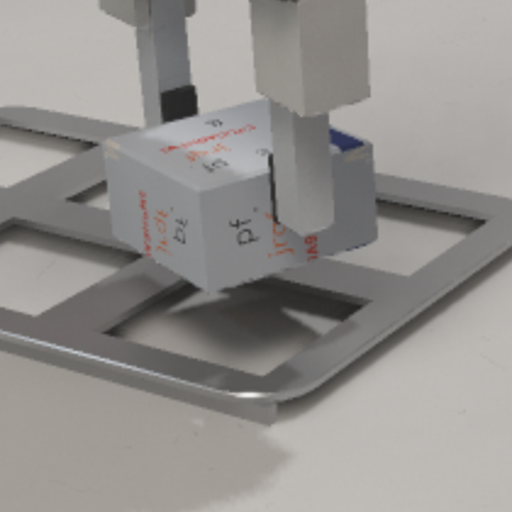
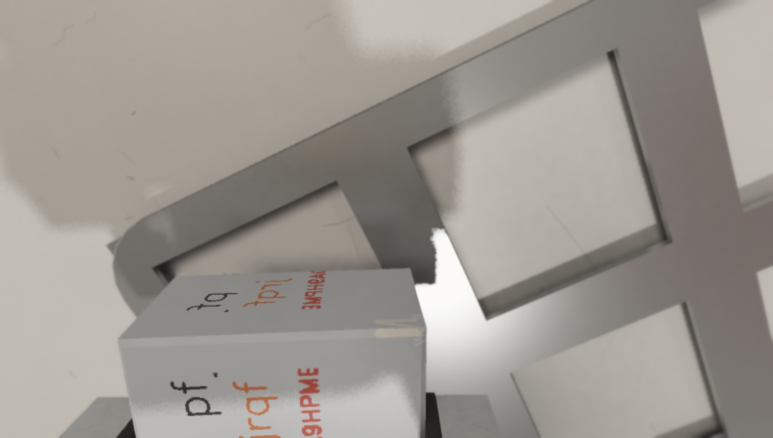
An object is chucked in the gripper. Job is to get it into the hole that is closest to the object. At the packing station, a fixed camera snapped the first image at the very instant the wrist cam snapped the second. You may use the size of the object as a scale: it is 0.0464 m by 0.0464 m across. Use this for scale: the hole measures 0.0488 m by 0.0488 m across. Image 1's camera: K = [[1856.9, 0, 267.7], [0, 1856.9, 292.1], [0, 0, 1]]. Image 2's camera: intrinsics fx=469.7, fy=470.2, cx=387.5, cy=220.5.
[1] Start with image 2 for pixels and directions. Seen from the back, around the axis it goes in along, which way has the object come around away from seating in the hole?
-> Clockwise

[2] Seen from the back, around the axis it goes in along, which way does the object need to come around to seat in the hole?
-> Counterclockwise

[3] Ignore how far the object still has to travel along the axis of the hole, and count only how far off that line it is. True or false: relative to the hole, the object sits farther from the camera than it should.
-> True

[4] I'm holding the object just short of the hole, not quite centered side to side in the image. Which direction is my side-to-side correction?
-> Leftward.

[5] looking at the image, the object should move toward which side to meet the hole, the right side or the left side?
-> the left side

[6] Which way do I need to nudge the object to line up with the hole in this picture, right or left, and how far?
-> Left, 6 mm

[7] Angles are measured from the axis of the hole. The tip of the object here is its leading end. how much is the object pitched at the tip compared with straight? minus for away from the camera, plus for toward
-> -3°

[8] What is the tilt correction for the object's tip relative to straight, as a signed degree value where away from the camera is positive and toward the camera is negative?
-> -3°

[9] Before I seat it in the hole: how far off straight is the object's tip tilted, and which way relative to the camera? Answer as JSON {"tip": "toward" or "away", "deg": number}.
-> {"tip": "away", "deg": 3}
